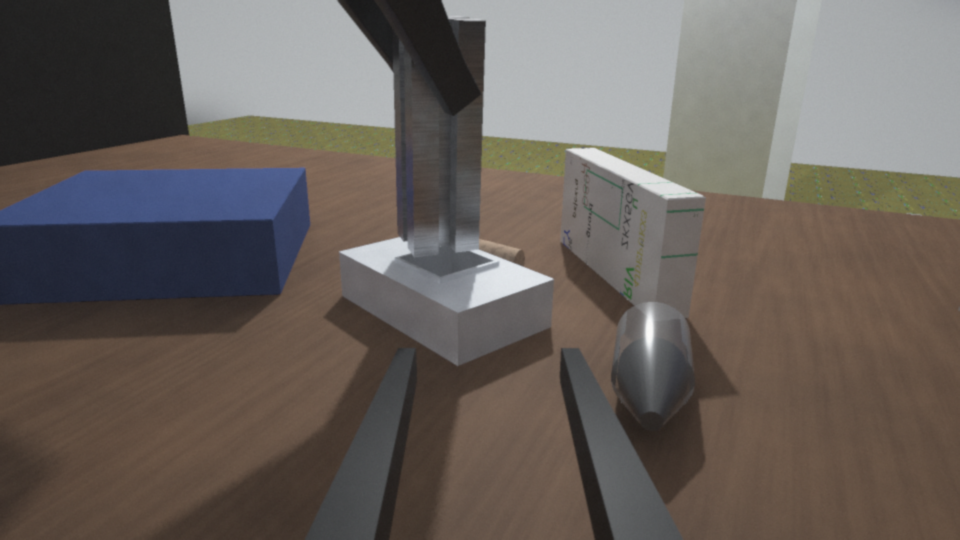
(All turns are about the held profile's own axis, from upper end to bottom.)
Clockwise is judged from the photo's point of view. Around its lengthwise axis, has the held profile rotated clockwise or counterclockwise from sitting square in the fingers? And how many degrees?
Clockwise, 5°
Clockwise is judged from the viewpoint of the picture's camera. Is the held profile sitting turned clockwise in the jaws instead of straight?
Yes
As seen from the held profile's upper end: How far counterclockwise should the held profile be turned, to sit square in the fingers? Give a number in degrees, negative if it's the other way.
5
